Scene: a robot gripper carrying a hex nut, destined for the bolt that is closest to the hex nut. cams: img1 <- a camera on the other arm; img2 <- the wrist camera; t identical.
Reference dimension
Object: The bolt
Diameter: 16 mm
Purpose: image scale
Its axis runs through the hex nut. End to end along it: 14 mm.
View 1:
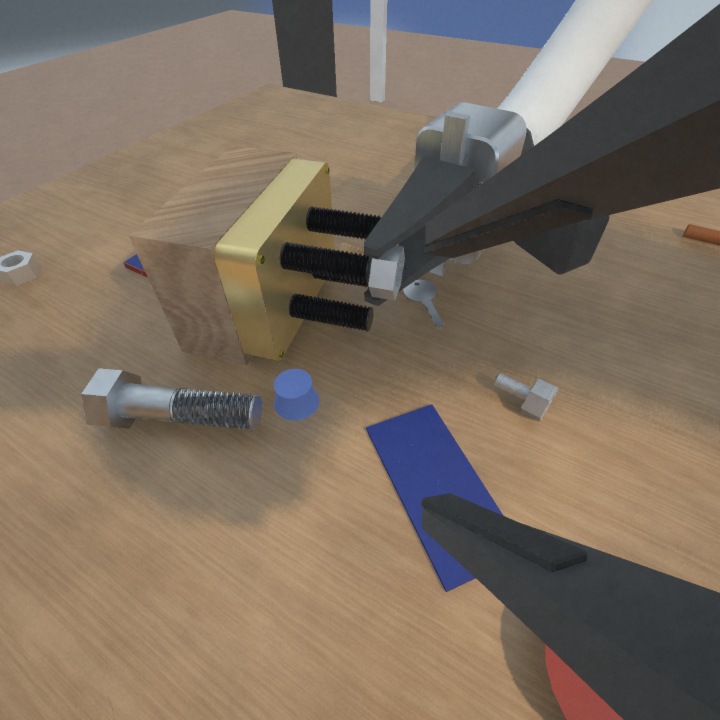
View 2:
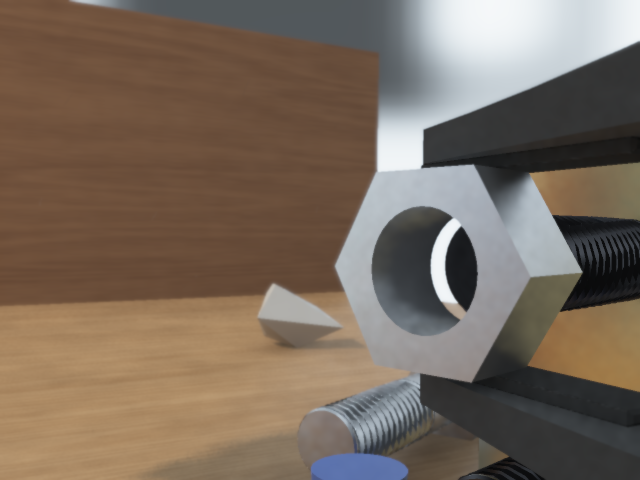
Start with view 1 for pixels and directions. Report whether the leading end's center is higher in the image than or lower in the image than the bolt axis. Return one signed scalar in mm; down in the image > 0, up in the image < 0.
0

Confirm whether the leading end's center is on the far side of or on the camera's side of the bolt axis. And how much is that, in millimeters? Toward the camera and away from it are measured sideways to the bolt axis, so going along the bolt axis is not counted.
0 mm

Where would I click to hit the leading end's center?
(375, 270)

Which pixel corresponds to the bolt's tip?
(370, 269)

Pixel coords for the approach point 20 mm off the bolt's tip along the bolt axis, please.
(406, 275)

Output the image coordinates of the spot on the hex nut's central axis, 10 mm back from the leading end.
(392, 273)

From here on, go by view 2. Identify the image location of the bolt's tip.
(488, 267)

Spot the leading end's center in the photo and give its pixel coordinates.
(479, 267)

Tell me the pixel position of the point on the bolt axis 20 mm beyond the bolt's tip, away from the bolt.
(400, 271)

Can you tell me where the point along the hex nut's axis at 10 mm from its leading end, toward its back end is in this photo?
(437, 269)

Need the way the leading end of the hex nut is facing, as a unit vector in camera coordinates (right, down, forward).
[0.70, 0.00, 0.71]

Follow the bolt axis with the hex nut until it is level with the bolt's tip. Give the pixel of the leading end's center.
(488, 267)

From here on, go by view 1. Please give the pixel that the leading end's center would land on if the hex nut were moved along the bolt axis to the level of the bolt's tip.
(370, 269)

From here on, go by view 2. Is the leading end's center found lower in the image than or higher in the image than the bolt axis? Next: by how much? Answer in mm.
0 mm
